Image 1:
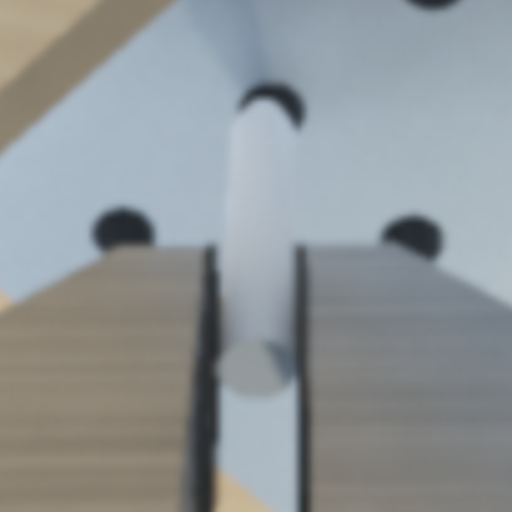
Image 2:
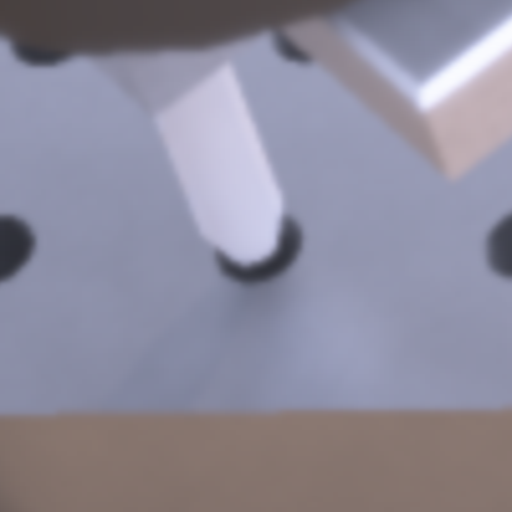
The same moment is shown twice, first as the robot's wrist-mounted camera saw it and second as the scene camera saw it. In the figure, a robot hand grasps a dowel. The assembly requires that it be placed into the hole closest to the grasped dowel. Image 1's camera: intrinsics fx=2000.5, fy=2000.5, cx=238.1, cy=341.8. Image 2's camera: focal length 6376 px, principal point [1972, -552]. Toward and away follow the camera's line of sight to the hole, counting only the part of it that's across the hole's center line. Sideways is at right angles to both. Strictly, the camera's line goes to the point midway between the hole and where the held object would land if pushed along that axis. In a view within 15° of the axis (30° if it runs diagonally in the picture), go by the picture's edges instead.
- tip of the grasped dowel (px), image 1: [263, 116]
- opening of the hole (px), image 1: [272, 112]
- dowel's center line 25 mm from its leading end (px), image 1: [257, 335]
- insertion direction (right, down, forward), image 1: [0.02, -0.59, 0.81]
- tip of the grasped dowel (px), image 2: [251, 242]
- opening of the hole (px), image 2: [258, 246]
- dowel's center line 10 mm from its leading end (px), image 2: [207, 130]
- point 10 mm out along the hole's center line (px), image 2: [211, 137]
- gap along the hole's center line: 1.4 mm
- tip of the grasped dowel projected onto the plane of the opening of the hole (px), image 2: [258, 258]
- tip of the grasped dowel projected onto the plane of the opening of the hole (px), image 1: [263, 106]
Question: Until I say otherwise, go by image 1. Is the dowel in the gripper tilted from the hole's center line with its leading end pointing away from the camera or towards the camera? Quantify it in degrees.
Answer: towards, 1 degree
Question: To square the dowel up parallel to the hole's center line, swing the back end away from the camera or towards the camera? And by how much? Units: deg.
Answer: towards, 1 degree
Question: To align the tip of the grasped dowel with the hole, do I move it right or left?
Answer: right
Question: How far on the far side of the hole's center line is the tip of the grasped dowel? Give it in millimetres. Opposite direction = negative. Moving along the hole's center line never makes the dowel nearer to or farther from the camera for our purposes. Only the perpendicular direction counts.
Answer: -0.5
